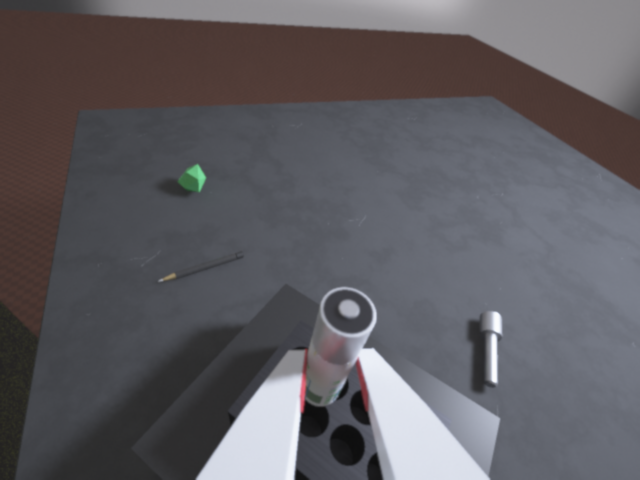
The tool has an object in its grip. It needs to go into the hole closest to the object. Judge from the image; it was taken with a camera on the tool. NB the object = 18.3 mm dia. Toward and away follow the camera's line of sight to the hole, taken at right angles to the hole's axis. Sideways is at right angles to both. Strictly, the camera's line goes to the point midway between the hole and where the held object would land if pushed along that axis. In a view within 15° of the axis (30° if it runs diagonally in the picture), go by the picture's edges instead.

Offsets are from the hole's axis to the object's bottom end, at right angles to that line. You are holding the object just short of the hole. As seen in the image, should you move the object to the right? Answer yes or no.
Yes
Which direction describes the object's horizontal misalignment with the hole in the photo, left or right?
Left
